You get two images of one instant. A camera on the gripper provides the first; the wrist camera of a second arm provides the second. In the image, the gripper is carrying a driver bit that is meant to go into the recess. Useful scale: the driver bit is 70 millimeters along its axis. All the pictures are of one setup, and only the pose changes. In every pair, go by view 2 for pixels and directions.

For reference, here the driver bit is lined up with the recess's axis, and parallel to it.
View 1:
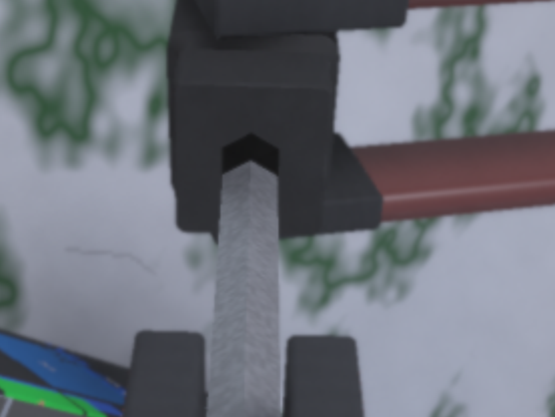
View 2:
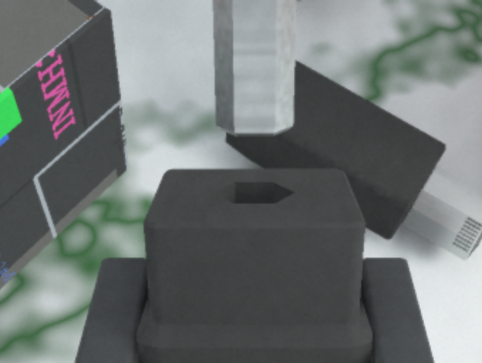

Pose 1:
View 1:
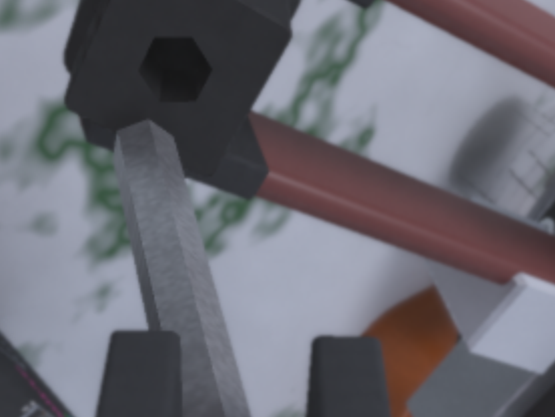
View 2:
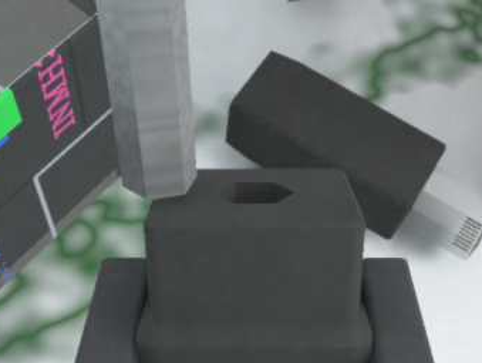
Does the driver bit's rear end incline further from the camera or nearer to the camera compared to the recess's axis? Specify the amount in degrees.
Nearer, 13°
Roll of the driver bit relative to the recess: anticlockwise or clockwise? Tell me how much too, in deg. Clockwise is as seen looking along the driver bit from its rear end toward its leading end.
Anticlockwise, 16°
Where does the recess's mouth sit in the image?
(254, 192)

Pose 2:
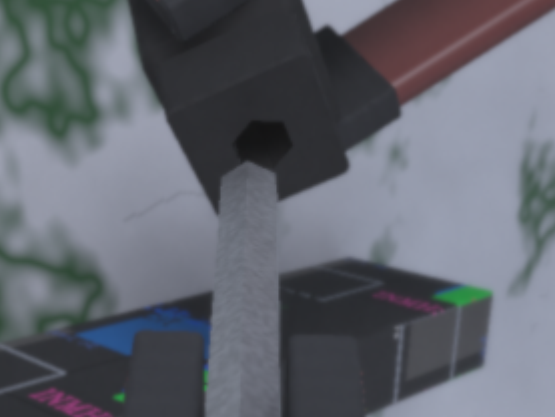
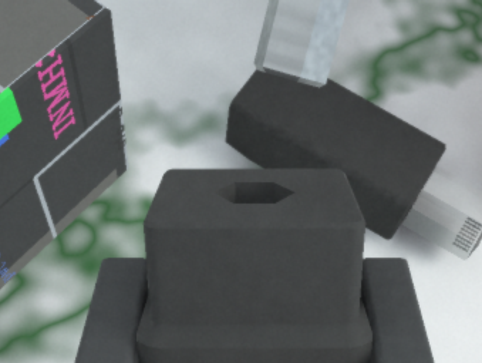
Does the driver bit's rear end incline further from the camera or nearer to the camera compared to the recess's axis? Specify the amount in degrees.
Further, 7°
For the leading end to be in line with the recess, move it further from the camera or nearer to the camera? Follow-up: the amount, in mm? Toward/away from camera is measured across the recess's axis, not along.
Nearer, 2.7 mm
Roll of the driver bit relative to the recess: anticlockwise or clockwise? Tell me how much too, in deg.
Clockwise, 17°
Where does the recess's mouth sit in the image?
(254, 192)

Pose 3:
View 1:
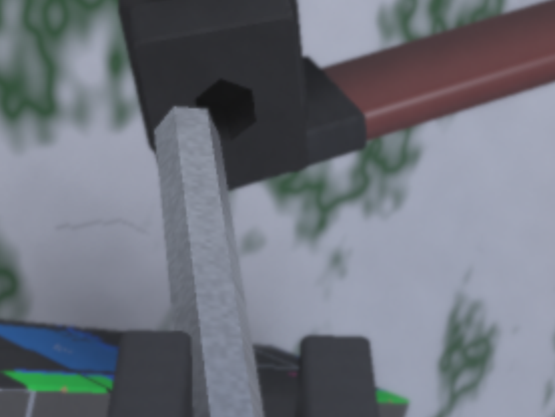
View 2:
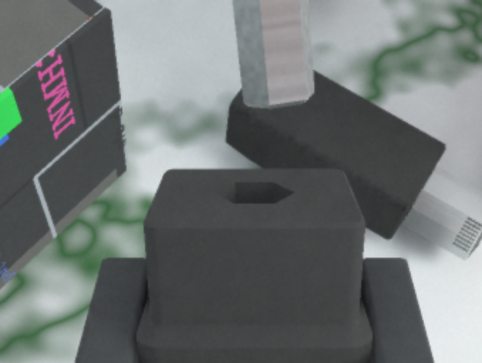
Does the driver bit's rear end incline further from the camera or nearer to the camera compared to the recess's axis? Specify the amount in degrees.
0°
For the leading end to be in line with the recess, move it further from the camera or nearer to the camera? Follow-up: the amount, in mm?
Nearer, 4.8 mm
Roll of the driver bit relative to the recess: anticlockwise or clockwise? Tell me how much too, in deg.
Anticlockwise, 13°
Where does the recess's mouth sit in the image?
(254, 192)
